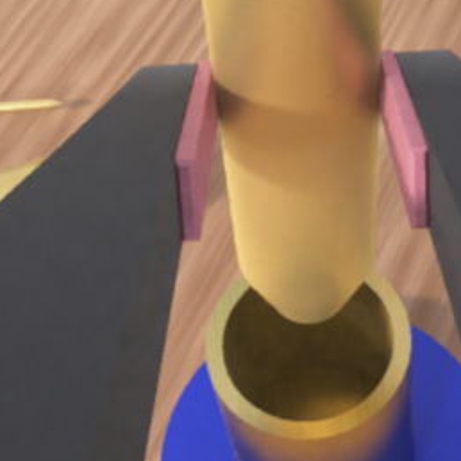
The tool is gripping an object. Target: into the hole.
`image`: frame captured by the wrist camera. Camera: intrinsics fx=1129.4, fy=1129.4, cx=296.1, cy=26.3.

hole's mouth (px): (307, 338)
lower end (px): (308, 288)
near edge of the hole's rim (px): (320, 420)
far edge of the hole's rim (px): (295, 265)
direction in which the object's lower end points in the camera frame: [0.04, 0.69, 0.72]
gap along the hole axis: 0.05 cm
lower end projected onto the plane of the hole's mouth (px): (308, 290)
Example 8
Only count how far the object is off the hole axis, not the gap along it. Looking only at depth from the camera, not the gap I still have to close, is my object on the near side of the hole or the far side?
It's on the far side.
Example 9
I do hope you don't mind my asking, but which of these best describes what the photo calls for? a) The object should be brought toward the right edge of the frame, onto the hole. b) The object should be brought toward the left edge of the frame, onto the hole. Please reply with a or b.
b
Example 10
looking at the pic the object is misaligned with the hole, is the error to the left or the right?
to the right
